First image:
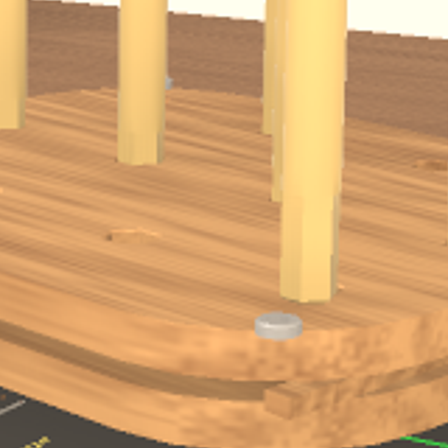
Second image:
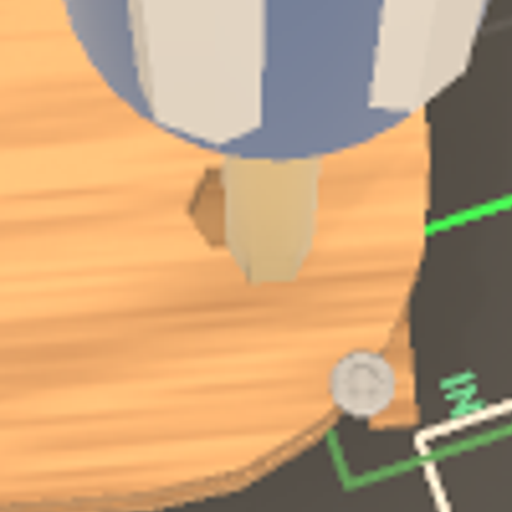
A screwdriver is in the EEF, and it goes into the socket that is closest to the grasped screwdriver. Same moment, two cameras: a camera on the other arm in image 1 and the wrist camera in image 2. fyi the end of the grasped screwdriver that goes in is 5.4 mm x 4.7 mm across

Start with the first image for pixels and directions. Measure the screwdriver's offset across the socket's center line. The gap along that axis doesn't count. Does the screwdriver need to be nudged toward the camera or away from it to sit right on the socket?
Away from it
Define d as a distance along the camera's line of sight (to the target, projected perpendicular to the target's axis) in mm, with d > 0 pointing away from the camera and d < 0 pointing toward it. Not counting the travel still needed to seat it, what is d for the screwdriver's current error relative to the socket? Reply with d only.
-3.5
